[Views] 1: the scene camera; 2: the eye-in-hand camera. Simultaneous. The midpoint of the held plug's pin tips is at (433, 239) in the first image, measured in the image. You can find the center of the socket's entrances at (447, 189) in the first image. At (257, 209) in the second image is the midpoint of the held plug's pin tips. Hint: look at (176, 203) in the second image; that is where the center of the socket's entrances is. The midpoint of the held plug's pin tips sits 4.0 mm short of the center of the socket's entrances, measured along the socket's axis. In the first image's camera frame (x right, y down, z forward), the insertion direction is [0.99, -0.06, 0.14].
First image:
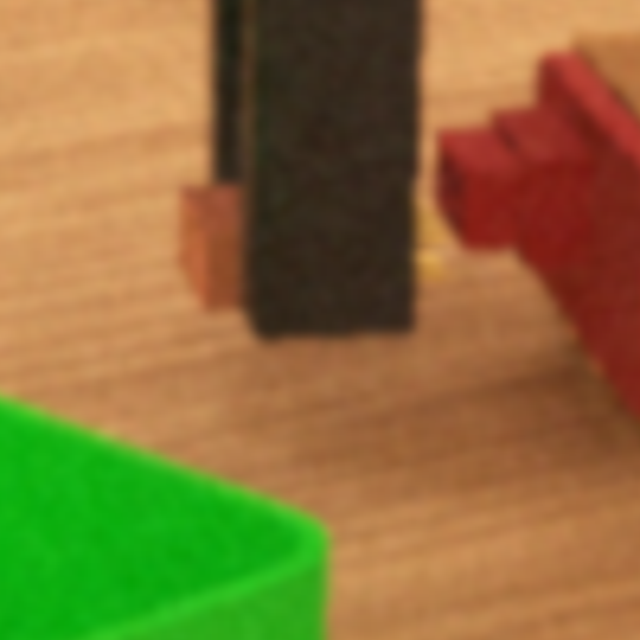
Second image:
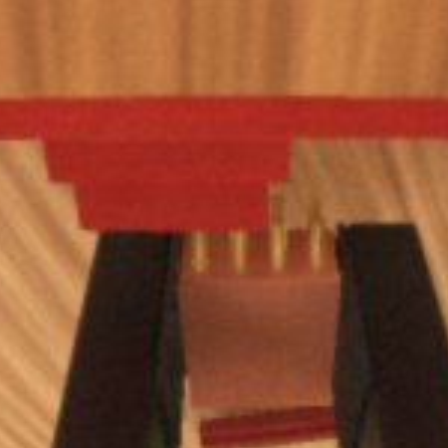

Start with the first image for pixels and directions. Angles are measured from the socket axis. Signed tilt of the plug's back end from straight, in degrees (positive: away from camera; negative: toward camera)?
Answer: -2°
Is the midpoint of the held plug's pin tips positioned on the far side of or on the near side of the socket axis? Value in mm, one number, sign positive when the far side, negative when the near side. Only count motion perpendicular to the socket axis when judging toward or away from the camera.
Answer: -8.3
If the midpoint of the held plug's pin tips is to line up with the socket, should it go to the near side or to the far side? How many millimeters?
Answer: Far side, 8.3 mm
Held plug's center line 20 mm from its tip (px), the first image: (291, 244)
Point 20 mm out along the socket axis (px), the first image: (308, 195)
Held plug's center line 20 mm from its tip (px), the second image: (259, 319)
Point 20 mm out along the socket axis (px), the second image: (184, 318)
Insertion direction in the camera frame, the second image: [0.00, -0.82, -0.57]
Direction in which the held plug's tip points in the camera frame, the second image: [-0.02, -0.83, -0.56]
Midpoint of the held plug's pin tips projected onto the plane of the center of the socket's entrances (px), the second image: (258, 184)
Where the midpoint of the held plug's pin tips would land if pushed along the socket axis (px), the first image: (461, 238)
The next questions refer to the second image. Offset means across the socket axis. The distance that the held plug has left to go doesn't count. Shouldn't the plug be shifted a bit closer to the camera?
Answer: Yes
